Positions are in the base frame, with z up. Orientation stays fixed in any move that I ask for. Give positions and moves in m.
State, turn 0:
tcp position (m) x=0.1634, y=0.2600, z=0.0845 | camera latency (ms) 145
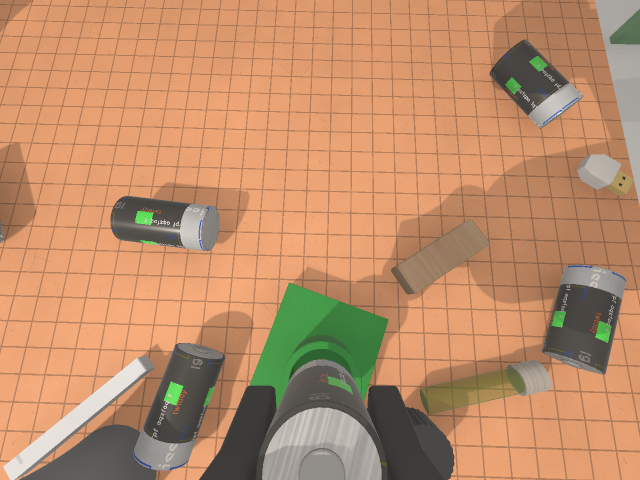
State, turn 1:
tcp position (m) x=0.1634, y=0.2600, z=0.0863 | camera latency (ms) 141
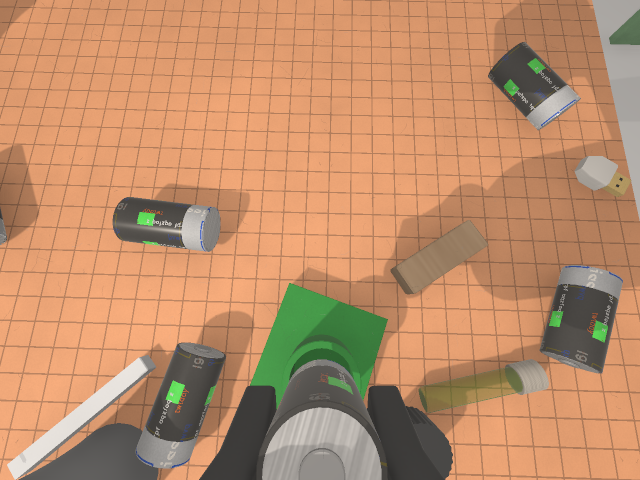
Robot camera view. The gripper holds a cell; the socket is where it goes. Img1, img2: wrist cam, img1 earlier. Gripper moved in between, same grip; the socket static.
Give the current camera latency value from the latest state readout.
141 ms

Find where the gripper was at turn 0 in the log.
x=0.1634, y=0.2600, z=0.0845
